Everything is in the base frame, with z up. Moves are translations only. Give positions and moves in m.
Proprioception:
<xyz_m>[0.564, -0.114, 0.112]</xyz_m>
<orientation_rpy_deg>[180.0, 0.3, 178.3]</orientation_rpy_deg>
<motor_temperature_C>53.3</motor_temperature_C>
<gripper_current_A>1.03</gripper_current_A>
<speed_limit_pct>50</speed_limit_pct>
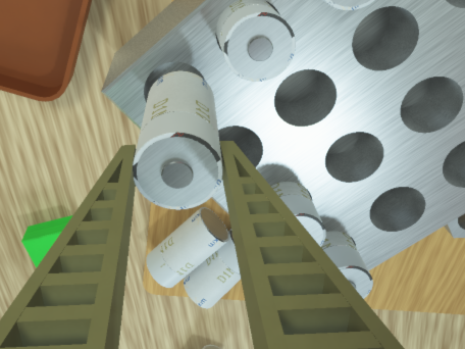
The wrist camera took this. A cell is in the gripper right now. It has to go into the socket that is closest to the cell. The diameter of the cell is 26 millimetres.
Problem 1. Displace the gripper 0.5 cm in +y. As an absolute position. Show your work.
Now at [0.564, -0.114, 0.112]
Move by [0.000, 0.005, 0.000]
x: 0.564 + 0.000 = 0.564
y: -0.114 + 0.005 = -0.109
z: 0.112 + 0.000 = 0.112
Answer: [0.564, -0.109, 0.112]
